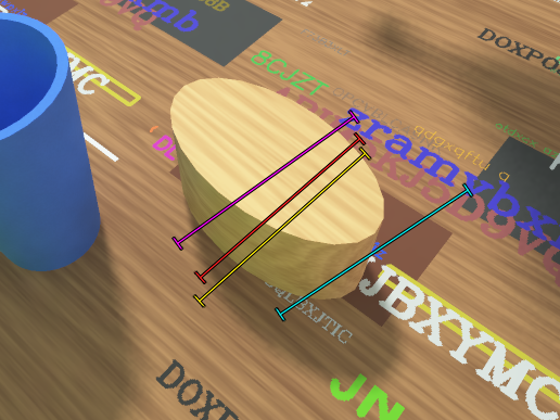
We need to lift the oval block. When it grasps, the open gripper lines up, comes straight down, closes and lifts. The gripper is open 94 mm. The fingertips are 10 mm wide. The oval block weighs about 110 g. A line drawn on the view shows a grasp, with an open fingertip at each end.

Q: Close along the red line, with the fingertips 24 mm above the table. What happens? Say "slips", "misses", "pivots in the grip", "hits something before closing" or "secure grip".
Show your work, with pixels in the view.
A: Open fingertips: [200, 277] and [359, 138]
Way in: clear.
The fingers overlap it by 21 mm from their tips.
Width at the pads: 52 mm
Once gripped, the pads press on it about 5° from head-on.
Weight: about 110 g
Center of mass: [268, 186], 12 mm horizontally from the middle of where it's gripped
The pads can hold that.
Answer: secure grip
